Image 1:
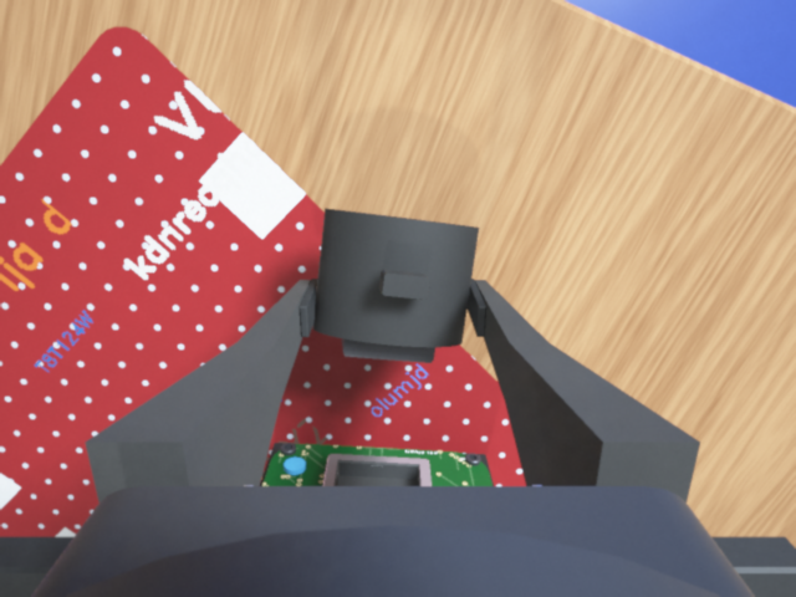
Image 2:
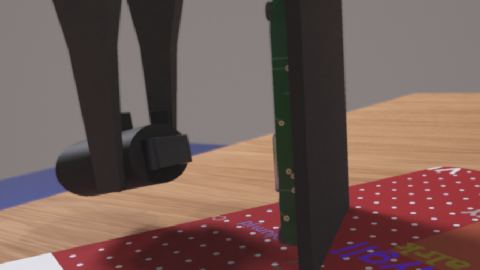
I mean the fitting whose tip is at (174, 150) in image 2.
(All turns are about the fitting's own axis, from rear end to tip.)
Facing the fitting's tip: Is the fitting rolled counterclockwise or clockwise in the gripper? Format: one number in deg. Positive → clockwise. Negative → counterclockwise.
8
